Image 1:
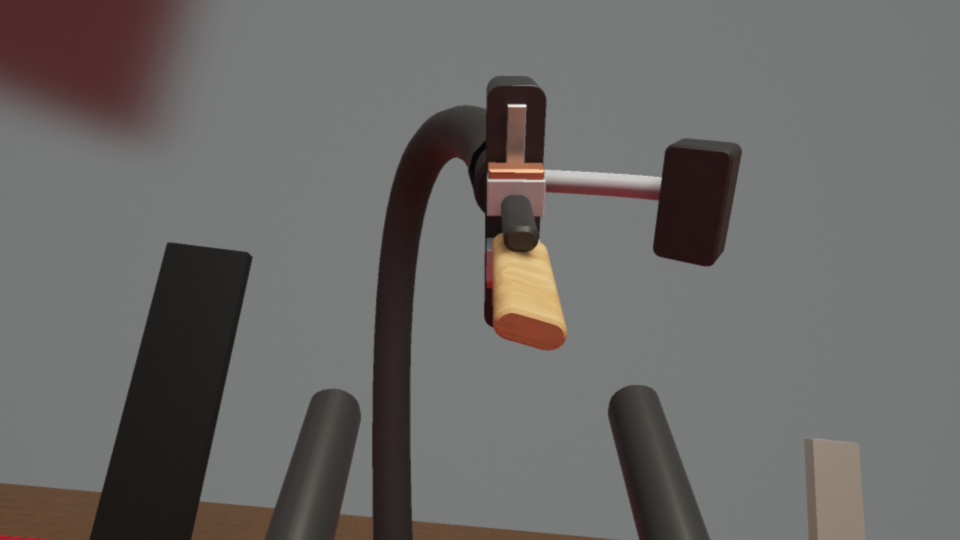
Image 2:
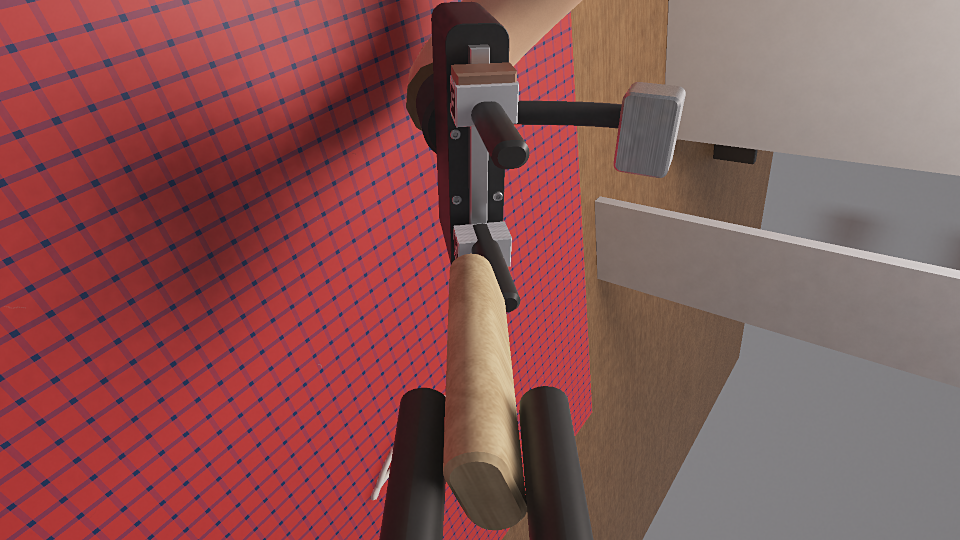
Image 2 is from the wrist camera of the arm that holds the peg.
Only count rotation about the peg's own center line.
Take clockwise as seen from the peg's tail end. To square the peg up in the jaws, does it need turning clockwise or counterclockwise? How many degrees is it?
18 deg clockwise
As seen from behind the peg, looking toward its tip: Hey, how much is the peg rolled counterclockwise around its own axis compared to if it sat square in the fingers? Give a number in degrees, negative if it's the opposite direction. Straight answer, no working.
+18
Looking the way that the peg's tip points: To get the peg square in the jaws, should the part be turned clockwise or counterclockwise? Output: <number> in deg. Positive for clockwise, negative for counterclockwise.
+18
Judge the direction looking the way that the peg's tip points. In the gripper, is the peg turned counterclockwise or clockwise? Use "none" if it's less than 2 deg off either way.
Counterclockwise
